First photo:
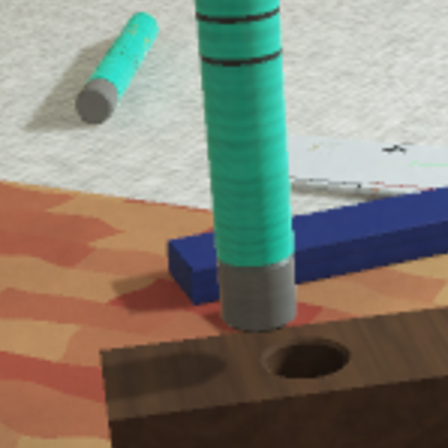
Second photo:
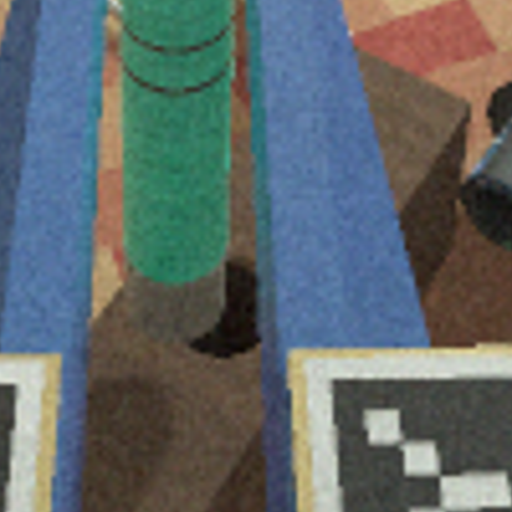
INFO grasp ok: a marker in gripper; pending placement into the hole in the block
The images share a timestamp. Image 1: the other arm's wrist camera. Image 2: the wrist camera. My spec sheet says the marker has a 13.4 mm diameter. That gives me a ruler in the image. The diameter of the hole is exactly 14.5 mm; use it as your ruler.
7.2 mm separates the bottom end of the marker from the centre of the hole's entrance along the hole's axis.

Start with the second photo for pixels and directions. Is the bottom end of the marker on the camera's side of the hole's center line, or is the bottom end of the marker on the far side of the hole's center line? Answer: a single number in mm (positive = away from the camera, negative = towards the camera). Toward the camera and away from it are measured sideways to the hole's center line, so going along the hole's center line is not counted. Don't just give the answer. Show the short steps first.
The second photo: lower end at (175, 301), hole at (222, 305)
The first photo: lower end at (259, 319), hole at (305, 357)
Let g be the gap along the axis, d the offset away from the second photo's camera, and s the offset to the right in the second photo
s ≈ -6.4 mm
In the second photo it looks 0.3 mm out along the axis: 0.57 g + 0.82 d + 0.02 s = 0.3
In the first photo it looks 7.2 mm out along the axis: 0.89 g + 0.31 d - 0.34 s = 7.2
Solving: g = 7.2 mm, d = -4.5 mm
Final answer: -4.5
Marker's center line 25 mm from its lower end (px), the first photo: (249, 184)
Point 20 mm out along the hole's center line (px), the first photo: (299, 253)
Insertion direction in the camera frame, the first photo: [0.06, 0.87, 0.49]
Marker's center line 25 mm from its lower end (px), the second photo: (175, 174)
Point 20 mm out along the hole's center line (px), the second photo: (225, 208)
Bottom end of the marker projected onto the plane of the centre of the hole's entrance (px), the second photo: (174, 335)
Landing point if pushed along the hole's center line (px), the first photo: (262, 355)
